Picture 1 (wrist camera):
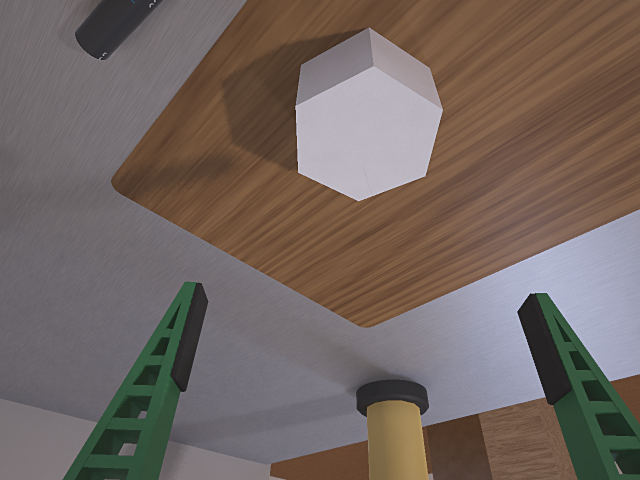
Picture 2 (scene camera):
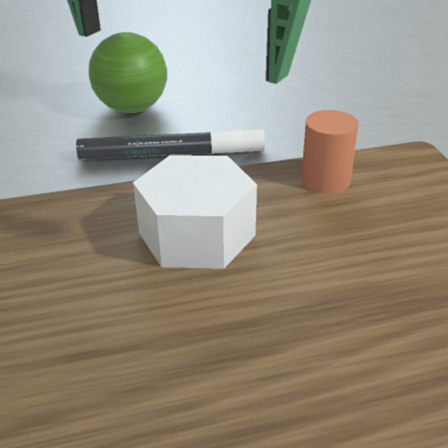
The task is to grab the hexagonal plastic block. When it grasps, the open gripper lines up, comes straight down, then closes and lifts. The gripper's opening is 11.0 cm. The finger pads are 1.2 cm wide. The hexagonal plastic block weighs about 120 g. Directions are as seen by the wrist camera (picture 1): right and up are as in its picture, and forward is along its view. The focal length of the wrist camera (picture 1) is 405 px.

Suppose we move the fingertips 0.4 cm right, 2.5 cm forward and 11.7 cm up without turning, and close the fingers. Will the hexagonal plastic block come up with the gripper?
No
